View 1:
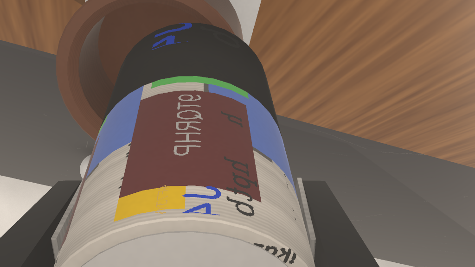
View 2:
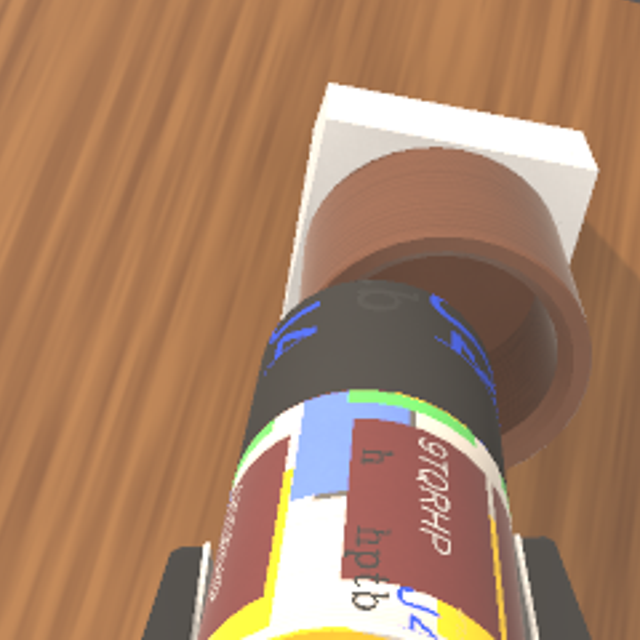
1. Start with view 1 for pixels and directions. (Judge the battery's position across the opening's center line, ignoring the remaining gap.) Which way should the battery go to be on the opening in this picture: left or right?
left
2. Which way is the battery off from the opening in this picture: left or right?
right
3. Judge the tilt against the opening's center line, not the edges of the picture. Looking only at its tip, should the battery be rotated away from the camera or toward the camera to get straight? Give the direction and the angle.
Away from the camera, 3.7°
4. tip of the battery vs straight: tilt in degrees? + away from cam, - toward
-3.7°
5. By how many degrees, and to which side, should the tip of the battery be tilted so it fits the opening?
3.6° to the right
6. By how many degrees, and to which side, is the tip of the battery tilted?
3.6° to the left
